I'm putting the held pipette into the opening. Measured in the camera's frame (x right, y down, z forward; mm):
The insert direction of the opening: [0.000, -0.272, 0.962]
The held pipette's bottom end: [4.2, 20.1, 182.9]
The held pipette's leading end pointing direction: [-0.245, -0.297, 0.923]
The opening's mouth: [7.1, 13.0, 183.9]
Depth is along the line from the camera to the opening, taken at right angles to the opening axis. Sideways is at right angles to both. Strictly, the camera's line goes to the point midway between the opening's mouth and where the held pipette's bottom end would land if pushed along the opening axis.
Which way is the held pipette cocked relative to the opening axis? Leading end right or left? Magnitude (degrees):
Left, 14°

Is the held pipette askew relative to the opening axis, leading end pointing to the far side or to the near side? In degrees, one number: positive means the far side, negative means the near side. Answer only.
-3

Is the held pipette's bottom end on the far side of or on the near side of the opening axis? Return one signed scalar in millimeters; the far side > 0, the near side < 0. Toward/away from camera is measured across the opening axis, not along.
6.3

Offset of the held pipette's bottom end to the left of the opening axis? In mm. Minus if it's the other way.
3.5
